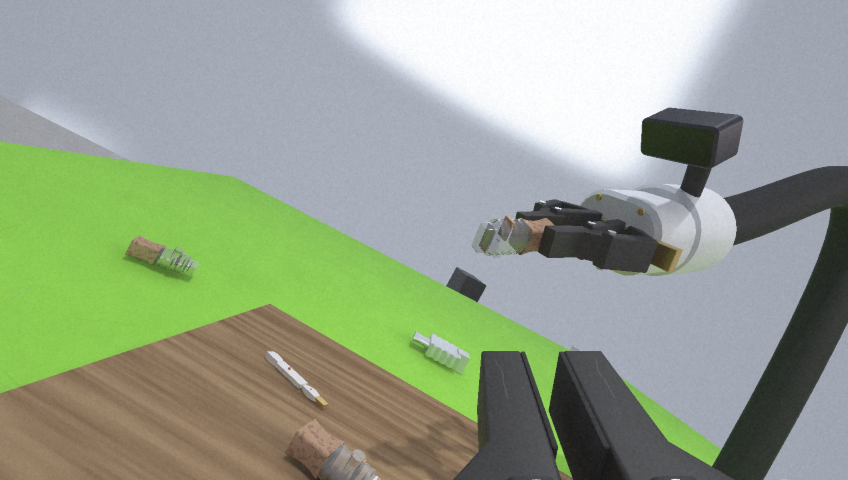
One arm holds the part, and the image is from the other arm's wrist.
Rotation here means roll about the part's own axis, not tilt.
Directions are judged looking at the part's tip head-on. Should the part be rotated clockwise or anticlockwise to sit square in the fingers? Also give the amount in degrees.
anticlockwise, 15°
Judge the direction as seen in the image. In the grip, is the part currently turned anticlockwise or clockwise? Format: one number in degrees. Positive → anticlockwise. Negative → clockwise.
-15
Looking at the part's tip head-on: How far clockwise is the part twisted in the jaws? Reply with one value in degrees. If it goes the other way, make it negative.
+15
